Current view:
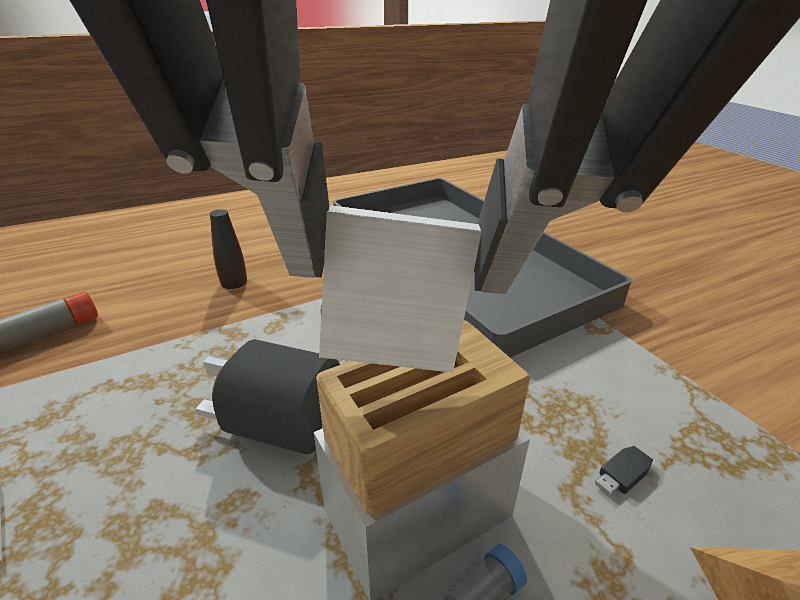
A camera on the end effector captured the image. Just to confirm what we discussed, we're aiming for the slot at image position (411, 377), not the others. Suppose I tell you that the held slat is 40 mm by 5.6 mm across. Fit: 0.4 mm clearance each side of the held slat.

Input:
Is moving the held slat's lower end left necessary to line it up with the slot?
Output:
No
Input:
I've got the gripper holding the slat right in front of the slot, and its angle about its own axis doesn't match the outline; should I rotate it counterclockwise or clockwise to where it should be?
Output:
Rotate it 32° counterclockwise.
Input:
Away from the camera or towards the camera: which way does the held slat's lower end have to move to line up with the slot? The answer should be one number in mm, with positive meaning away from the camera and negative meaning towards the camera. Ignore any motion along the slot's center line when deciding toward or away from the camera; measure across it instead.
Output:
2.9
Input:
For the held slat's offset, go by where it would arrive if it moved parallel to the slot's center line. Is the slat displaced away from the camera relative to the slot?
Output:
No
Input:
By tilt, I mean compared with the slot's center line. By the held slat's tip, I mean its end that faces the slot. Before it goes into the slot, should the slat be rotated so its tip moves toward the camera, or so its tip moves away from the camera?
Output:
It should be rotated so its tip moves away from the camera.
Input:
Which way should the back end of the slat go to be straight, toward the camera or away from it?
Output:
Toward the camera, by 7°.
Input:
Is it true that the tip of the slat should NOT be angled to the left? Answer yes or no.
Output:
yes
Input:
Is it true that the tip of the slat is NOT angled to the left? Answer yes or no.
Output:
no
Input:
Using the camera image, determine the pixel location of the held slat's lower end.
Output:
(386, 360)
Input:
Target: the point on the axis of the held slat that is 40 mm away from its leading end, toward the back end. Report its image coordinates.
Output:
(402, 235)
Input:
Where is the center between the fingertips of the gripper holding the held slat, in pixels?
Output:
(400, 256)
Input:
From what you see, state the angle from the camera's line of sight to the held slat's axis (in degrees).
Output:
56°
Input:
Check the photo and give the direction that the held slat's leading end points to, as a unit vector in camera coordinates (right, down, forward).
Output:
[-0.13, 0.89, 0.44]
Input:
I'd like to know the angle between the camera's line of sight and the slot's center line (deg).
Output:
47°
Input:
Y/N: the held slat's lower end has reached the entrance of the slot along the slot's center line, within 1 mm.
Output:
No
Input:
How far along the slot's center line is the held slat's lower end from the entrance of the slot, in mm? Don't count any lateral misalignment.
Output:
9.9 mm
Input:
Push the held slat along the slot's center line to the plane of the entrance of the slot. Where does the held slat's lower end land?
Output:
(387, 384)
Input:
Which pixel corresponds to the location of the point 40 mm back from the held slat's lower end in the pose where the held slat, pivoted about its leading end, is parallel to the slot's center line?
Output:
(384, 241)
